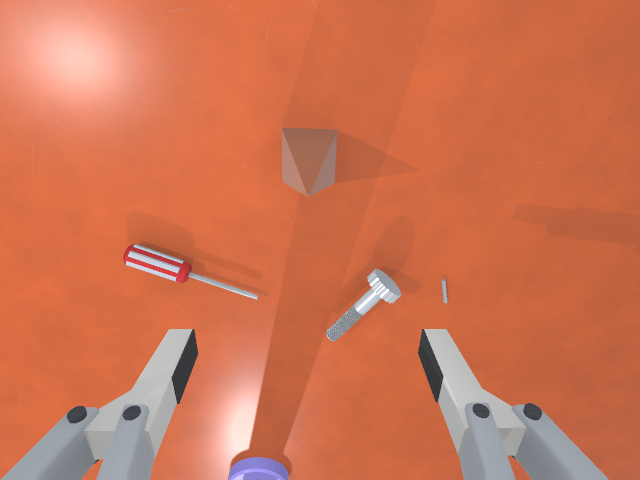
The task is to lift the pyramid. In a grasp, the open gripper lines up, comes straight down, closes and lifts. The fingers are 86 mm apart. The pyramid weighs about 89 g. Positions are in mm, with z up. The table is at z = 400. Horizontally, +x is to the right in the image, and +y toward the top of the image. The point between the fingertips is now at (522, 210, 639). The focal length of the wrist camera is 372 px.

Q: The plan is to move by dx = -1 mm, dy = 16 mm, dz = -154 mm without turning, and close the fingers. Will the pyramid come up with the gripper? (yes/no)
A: yes

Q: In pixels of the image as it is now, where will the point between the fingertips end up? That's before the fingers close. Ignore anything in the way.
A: (307, 181)

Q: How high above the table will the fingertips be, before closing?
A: 85 mm

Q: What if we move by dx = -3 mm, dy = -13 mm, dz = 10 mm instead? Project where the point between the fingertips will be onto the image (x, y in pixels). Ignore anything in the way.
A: (302, 387)

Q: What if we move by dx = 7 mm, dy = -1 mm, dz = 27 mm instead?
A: (330, 399)

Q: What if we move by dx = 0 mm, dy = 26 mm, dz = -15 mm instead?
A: (308, 264)

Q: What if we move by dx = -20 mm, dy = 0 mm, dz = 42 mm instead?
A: (237, 445)
